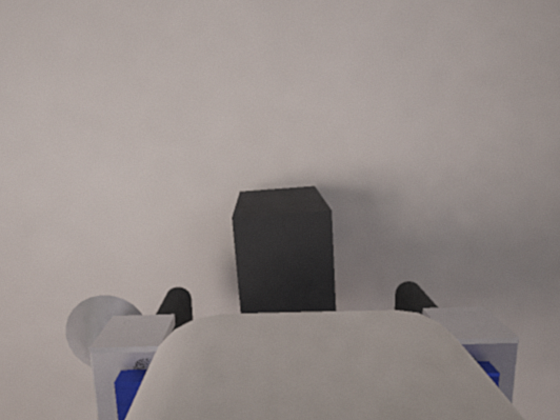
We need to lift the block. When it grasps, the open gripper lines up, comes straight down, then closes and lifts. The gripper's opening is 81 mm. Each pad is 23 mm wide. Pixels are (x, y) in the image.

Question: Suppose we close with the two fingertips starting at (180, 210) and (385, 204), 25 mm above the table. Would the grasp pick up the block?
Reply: Yes
